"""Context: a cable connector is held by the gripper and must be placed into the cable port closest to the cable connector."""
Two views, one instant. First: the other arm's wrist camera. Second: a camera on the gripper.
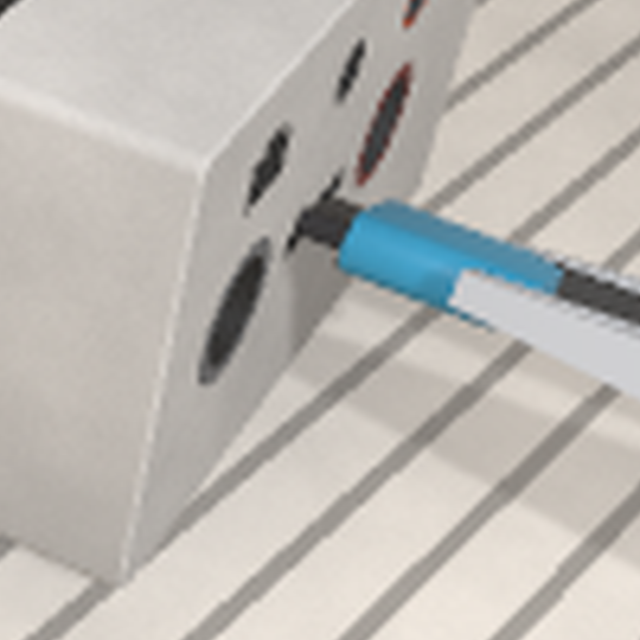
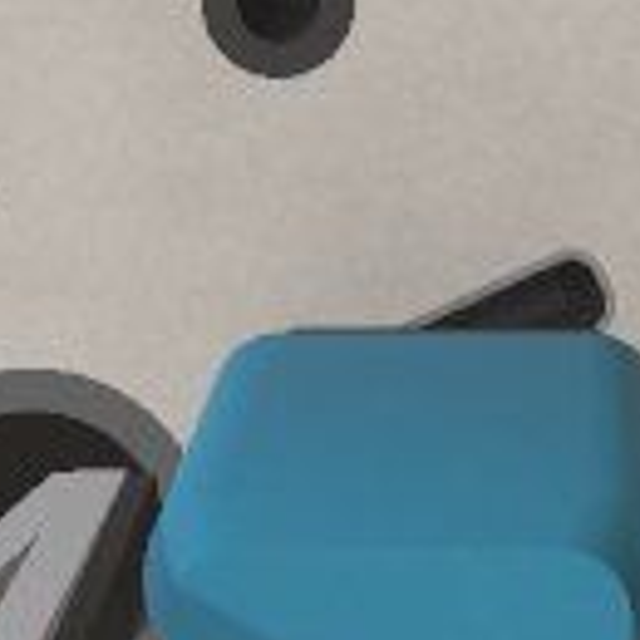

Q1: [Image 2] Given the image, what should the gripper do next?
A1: Turn the cable connector 25° counterclockwise, as seen from its back end. Then guide it straight in.
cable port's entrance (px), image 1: [314, 213]
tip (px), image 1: [314, 214]
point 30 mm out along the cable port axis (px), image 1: [485, 279]
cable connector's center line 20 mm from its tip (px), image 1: [427, 257]
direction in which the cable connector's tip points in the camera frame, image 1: [-0.85, -0.42, 0.31]
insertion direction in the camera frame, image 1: [-0.85, -0.42, 0.31]
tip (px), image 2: [444, 357]
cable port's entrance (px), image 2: [444, 356]
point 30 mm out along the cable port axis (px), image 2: [412, 547]
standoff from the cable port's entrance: 0.1 mm
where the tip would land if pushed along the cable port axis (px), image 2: [444, 357]
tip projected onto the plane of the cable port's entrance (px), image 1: [313, 213]

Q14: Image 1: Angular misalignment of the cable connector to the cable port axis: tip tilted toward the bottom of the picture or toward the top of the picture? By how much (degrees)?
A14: 0°
